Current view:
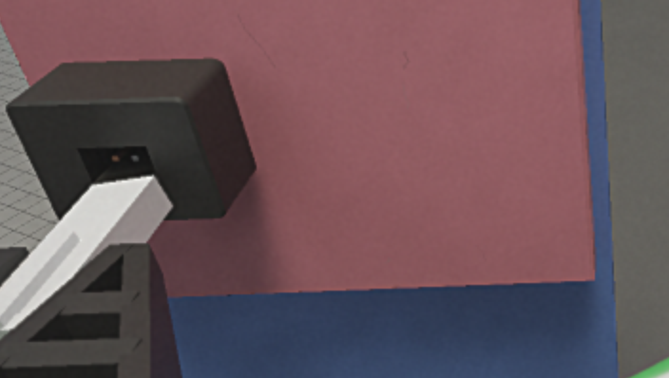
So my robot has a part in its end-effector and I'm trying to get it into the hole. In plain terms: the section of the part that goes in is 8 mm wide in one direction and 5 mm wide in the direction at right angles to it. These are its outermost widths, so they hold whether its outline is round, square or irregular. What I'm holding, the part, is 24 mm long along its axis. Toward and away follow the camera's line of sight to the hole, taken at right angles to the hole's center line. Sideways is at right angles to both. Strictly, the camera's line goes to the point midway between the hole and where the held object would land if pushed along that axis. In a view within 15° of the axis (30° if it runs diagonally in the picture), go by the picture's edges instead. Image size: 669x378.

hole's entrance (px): [118, 165]
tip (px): [134, 194]
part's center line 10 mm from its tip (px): [88, 250]
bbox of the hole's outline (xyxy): [76, 146, 159, 183]
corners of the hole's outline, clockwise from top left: [76, 148], [145, 146], [159, 181], [92, 183]
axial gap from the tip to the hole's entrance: 2.4 mm
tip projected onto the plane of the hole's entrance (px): [144, 182]
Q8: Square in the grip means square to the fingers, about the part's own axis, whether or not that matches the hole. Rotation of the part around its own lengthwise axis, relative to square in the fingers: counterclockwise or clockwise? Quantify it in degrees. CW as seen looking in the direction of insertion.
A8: 8° counterclockwise
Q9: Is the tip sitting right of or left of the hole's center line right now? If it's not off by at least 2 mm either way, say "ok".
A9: right
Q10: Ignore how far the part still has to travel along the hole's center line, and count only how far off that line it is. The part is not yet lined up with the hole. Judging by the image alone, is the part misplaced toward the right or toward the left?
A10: Toward the right
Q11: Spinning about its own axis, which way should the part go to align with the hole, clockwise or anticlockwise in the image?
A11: It should go clockwise.
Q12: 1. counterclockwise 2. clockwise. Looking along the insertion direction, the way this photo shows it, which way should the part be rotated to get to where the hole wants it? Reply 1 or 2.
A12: 2
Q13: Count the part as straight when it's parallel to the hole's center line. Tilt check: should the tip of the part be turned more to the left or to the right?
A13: right
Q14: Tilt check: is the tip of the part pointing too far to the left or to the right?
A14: left
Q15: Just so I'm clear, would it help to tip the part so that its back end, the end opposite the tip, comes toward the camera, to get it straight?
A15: Yes
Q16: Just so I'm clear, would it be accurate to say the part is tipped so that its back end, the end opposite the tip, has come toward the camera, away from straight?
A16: No
